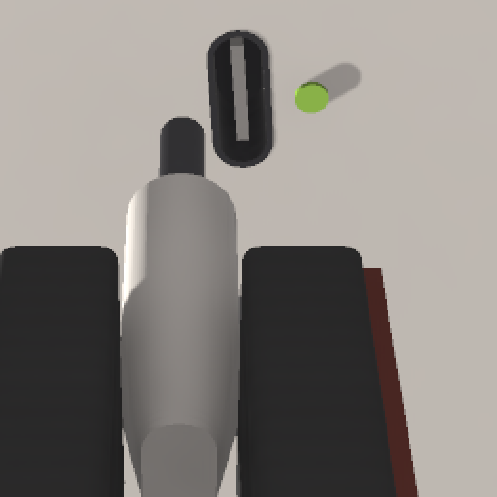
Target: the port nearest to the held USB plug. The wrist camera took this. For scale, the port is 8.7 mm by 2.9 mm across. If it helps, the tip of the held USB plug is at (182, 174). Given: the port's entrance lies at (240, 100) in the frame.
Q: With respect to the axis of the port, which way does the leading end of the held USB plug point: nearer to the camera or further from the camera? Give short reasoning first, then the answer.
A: Leading end at (182, 174)
20 mm back along its center line: (179, 414)
If it were straight, that would be at (185, 403)
The difference has a component of 10.6 px further from the camera
At about 15.19 px/mm, that's 10.6 / 15.19 = 0.7 mm
Its back end leans asin(0.7 / 20) = 2° that way, so its leading end points nearer to the camera
Answer: Nearer

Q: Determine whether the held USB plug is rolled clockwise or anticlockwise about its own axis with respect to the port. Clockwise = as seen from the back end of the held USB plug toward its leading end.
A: Clockwise

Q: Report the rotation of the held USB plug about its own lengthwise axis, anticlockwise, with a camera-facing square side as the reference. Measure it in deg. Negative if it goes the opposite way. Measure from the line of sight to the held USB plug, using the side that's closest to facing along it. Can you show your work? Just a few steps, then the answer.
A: Across its leading end, its midline runs from (160, 174) to (204, 174)
Square to the camera, that would run from (160, 174) to (204, 174)
So it's rolled about 0°
Answer: 0

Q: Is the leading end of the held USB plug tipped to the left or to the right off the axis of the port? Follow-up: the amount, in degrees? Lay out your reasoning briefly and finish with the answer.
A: Leading end at (182, 174)
20 mm back along its center line: (179, 414)
If it were straight, that would be at (185, 403)
The difference has a component of 6.5 px to the left
At about 20.34 px/mm, that's 6.5 / 20.34 = 0.3 mm
Its back end leans asin(0.3 / 20) = 1° that way, so its leading end points to the right
Answer: Right, 1 deg

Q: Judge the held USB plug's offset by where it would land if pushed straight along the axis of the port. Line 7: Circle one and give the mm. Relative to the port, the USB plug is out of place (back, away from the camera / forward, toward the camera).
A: Back, away from the camera, 0.9 mm

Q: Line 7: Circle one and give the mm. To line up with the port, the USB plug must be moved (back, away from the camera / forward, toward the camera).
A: Forward, toward the camera, 0.9 mm
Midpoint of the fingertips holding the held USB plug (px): (180, 371)
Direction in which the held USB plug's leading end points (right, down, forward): [0.01, -0.68, 0.74]
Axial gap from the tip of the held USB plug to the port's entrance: 6.4 mm
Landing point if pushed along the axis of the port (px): (181, 115)
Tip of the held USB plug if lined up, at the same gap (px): (244, 159)
